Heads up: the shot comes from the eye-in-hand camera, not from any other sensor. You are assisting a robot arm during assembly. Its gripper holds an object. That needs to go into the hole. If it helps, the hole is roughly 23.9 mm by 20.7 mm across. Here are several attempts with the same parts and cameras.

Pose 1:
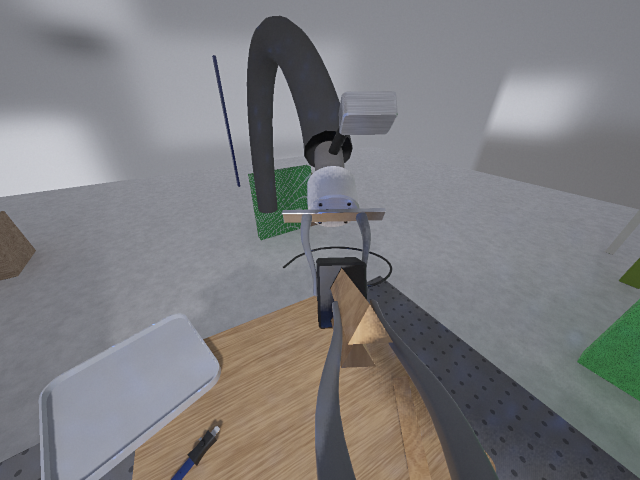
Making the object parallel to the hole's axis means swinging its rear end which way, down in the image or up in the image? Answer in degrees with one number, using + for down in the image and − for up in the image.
0

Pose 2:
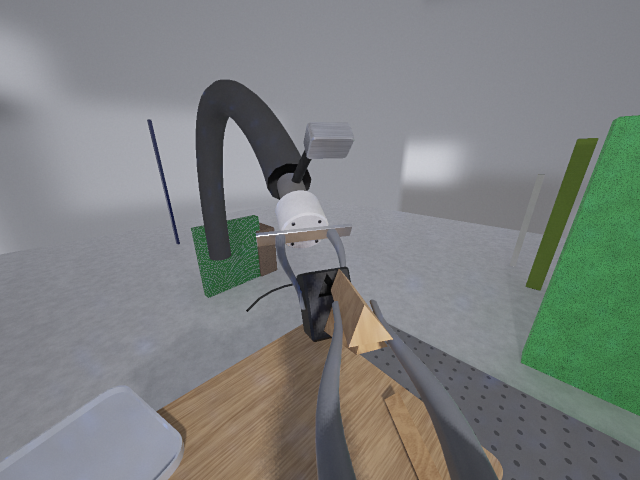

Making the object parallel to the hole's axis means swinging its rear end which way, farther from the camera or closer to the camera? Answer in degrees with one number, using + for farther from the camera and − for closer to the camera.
+12

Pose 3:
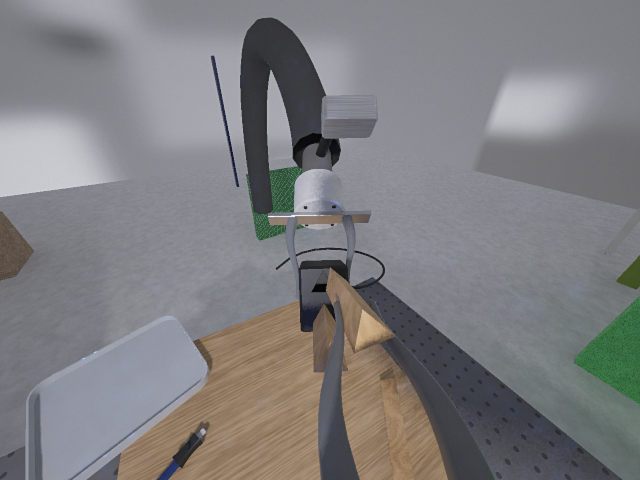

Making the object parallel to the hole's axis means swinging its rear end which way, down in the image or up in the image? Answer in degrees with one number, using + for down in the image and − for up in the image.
-2

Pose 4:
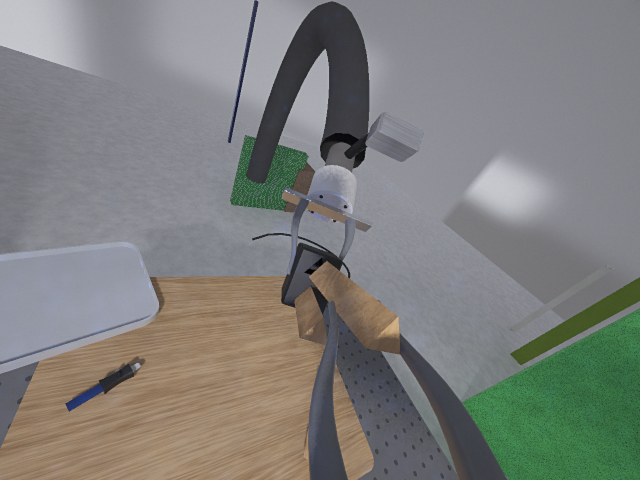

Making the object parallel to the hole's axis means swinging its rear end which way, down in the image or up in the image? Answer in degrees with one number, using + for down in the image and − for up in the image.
-4

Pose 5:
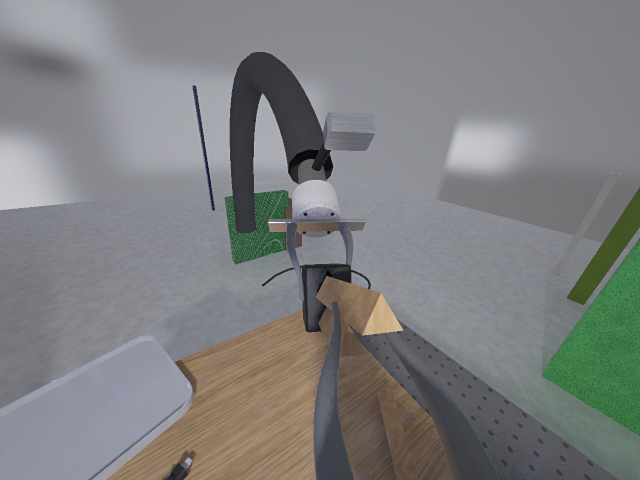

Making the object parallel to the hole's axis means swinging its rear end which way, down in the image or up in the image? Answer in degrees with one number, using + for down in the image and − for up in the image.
0

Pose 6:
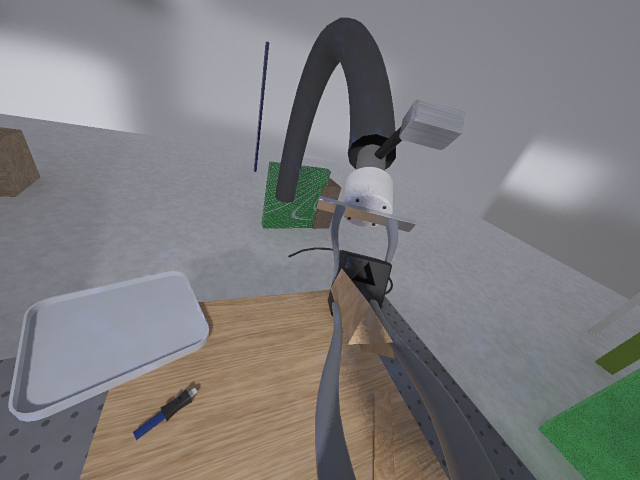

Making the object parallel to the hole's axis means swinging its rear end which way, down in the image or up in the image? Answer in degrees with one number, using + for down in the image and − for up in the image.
-1

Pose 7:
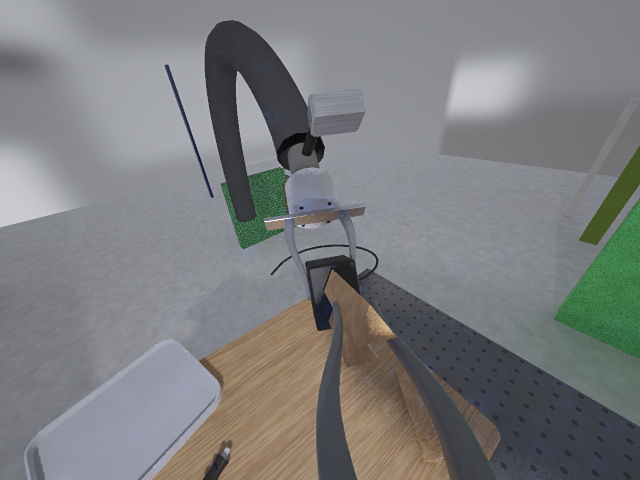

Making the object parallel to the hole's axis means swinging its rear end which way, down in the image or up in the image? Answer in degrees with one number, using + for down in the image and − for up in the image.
0
